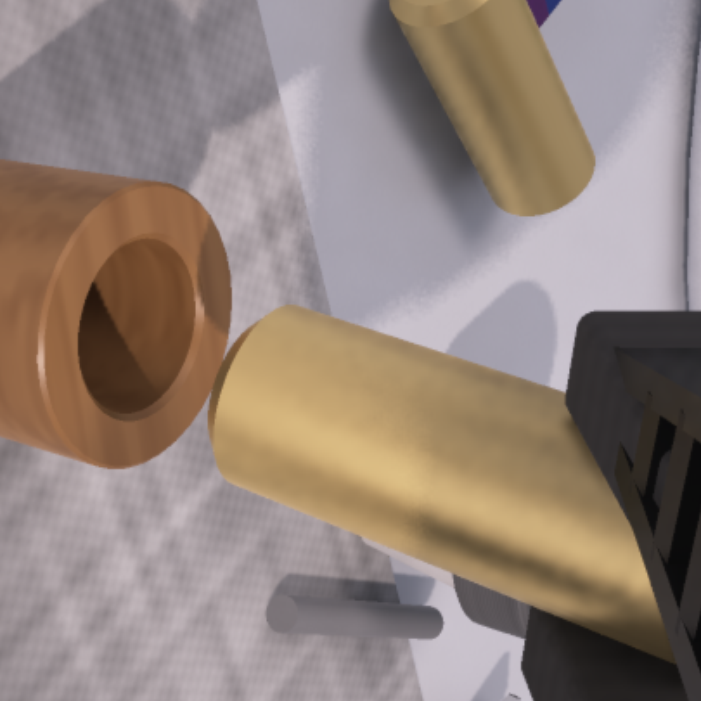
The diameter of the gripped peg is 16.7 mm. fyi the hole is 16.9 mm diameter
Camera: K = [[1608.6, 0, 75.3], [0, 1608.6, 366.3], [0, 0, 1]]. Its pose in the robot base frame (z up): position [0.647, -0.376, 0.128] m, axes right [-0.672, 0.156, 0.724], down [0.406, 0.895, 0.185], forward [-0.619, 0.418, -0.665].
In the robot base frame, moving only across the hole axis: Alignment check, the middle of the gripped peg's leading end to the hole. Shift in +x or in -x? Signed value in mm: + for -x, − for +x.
3.0
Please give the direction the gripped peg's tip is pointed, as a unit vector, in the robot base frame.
[0.06, -0.16, -0.99]
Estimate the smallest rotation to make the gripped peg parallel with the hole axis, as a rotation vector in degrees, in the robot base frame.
[9, 3, 0]
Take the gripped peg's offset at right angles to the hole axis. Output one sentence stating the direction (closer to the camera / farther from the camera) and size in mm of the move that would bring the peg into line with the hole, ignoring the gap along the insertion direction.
Move it 1.5 mm farther from the camera.
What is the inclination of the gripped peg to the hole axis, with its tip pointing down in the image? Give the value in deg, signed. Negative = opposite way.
-6
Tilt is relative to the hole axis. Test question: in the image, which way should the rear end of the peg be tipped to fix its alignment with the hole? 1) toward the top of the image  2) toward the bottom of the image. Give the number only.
1
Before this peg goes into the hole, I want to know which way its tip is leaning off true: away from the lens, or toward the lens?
Toward the lens
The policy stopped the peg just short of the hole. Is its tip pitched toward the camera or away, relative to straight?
Its tip is pitched toward the camera.
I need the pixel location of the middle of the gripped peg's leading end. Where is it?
(248, 388)
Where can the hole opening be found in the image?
(143, 327)
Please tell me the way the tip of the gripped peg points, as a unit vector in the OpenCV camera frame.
[-0.78, -0.30, 0.55]
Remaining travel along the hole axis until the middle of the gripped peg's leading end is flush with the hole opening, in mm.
14.5 mm
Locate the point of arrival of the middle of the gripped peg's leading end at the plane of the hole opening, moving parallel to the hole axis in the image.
(125, 358)
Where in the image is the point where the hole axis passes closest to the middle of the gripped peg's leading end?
(266, 355)
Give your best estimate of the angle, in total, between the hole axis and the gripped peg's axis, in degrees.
10°
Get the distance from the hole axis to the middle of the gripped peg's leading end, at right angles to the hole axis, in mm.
3.6 mm
